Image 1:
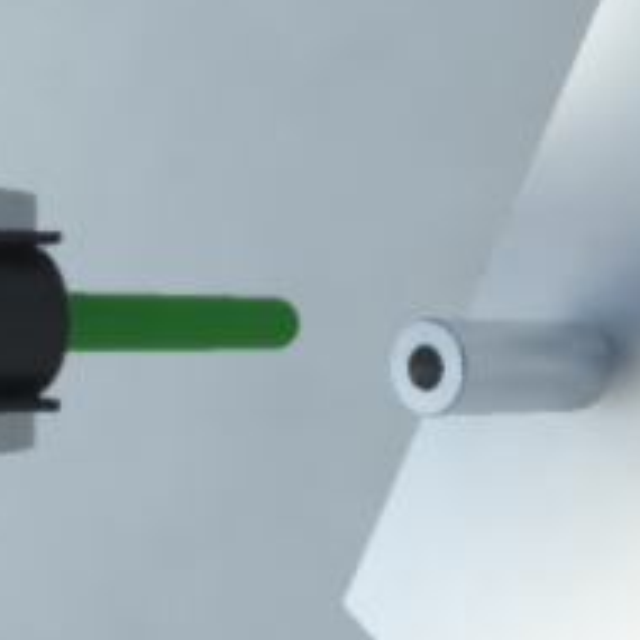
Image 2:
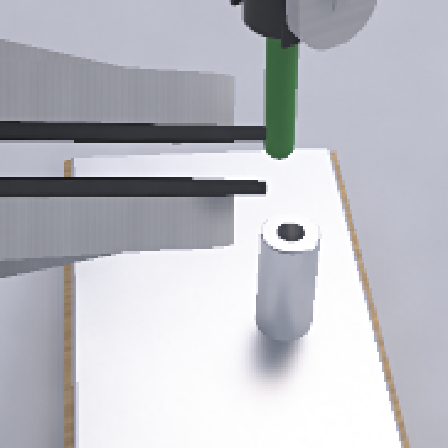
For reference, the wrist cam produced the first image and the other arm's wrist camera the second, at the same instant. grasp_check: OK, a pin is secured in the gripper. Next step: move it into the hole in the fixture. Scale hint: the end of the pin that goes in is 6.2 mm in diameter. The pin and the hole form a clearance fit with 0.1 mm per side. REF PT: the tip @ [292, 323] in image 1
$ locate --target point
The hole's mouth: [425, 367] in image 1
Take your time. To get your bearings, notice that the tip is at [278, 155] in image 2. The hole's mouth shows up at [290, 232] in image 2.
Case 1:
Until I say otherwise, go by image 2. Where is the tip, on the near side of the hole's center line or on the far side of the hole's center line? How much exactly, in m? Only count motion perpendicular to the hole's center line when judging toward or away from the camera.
Near side, 0.010 m
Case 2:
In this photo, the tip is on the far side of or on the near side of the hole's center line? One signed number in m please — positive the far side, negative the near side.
-0.010
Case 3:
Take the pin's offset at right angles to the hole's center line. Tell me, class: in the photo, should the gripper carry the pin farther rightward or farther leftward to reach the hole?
It should carry it farther rightward.
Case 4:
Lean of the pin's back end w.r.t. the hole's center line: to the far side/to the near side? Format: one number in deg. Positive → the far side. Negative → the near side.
-1
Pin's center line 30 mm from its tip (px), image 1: [62, 321]
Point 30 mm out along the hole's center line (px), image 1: [238, 370]
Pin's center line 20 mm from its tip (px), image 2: [281, 74]
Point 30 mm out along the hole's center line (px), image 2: [299, 122]
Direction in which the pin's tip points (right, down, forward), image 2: [0.02, 0.76, 0.65]
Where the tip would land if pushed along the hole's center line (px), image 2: [271, 262]
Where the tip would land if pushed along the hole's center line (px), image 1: [481, 325]
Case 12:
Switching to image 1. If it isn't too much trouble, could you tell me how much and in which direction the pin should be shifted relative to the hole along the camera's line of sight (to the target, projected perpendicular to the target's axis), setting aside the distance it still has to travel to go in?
9 mm away from the camera
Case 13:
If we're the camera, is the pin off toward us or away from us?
toward us
